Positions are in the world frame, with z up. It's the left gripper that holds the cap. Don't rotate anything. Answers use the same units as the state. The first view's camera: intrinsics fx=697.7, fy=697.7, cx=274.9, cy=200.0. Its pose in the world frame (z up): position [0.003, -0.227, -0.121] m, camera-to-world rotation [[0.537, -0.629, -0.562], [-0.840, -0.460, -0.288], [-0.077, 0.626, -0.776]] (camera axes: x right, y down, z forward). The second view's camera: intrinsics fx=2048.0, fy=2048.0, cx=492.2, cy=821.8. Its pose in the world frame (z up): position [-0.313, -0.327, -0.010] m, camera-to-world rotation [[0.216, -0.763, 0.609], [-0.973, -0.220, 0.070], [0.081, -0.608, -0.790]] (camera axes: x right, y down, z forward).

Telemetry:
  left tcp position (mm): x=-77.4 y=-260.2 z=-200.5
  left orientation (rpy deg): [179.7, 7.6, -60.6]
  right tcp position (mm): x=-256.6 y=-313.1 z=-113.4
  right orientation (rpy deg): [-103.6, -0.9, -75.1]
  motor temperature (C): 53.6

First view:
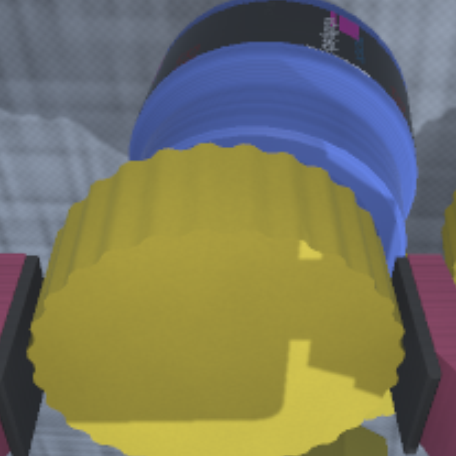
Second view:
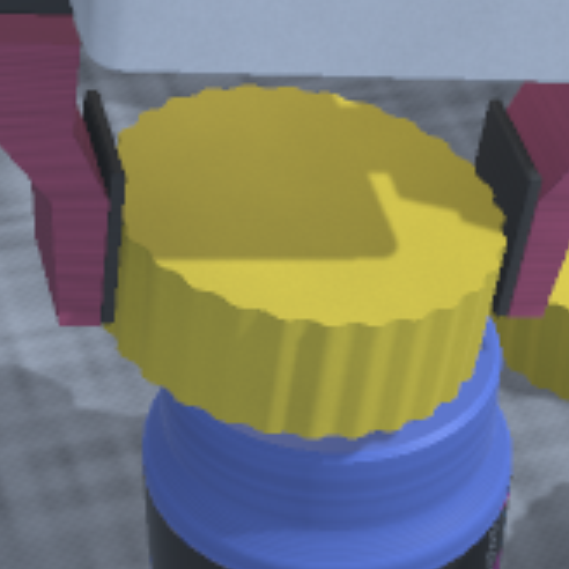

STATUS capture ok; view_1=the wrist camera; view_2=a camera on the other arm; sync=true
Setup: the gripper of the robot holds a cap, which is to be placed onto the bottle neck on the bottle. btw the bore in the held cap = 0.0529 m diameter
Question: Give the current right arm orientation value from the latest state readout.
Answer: [-103.6, -0.9, -75.1]

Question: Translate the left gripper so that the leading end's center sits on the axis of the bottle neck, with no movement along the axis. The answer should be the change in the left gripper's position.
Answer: x=3.9 y=-5.2 z=0.0
